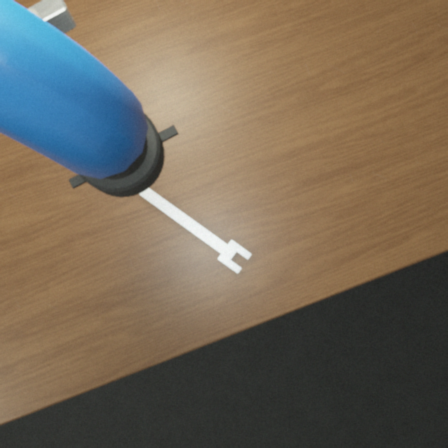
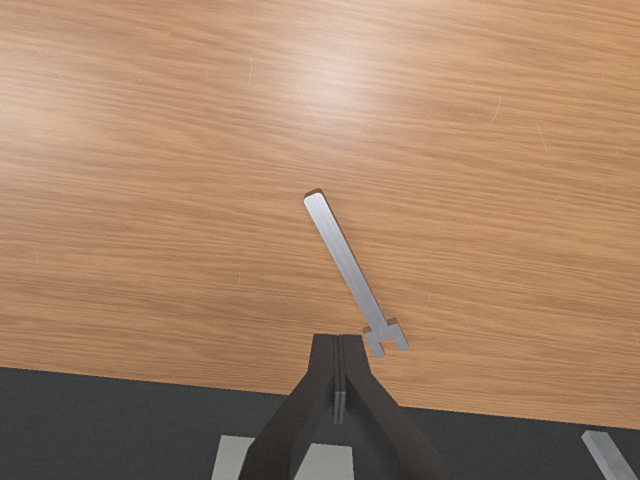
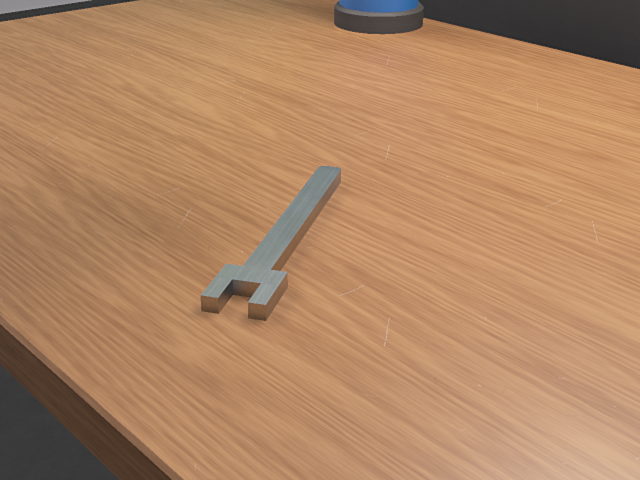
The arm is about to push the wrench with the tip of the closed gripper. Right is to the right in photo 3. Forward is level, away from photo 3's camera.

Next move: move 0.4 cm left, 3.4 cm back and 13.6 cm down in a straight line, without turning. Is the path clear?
Yes.
